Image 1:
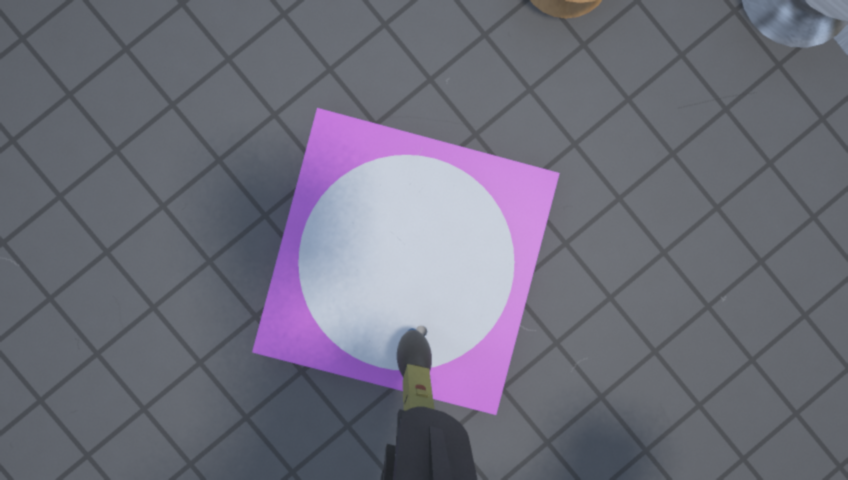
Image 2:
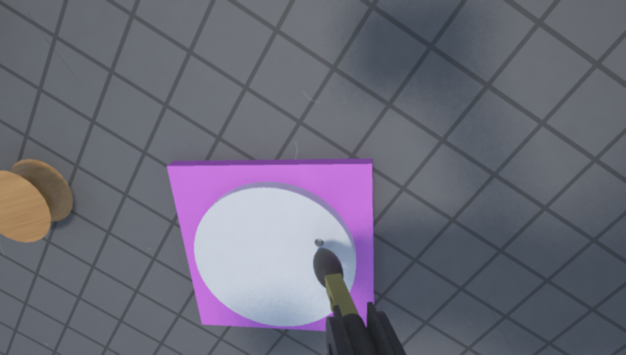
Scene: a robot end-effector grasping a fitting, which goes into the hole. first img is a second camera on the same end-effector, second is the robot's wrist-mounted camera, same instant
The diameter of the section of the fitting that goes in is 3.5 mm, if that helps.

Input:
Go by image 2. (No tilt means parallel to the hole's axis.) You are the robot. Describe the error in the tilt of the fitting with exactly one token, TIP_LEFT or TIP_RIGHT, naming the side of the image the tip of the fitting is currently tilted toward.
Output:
TIP_LEFT

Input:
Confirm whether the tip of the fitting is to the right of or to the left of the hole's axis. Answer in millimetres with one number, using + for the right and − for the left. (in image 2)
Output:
+1.5

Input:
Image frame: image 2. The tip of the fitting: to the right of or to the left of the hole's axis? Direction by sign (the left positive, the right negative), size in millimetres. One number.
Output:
-1.5

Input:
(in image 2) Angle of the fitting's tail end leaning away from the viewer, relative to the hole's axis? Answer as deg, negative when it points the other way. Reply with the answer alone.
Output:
-11

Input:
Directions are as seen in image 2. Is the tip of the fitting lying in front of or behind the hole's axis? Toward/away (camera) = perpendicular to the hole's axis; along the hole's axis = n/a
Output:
behind
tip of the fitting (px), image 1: [412, 332]
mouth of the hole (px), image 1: [421, 331]
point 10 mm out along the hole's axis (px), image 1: [422, 336]
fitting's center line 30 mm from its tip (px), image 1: [416, 383]
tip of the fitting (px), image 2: [320, 251]
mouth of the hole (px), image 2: [319, 242]
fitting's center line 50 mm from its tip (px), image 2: [349, 323]
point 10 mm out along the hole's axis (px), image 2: [315, 256]
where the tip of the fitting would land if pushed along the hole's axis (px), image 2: [321, 248]
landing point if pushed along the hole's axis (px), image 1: [412, 331]

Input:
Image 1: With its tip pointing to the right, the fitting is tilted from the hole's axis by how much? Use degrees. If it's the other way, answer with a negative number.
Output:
-2

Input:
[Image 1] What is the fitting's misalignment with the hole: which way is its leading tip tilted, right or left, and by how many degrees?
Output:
Left, 2 degrees
